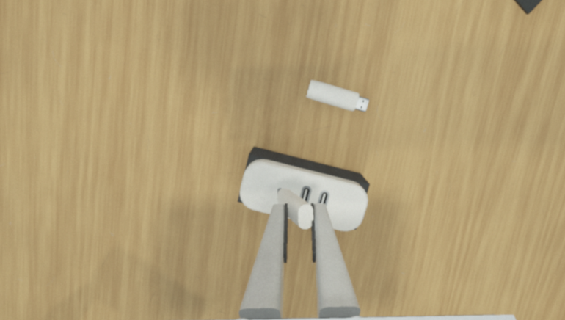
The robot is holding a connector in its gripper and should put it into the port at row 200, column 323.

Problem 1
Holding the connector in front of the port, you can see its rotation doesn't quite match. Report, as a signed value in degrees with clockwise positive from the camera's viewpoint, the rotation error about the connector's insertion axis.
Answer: -15 degrees
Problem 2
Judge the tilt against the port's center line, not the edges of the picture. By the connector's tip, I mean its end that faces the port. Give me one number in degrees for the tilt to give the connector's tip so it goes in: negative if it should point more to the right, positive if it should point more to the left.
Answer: -18°
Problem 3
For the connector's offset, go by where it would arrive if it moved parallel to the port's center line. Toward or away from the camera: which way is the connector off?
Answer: Toward the camera
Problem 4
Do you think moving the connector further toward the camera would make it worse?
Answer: Yes
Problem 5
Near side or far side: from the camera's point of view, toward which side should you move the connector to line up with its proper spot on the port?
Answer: Far side
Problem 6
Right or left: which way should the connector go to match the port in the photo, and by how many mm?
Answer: Right, 21.9 mm
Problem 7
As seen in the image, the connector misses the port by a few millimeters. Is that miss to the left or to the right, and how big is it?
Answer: To the left, 21.9 mm
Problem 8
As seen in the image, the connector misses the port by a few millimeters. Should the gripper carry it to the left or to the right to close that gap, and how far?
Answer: To the right, 21.9 mm
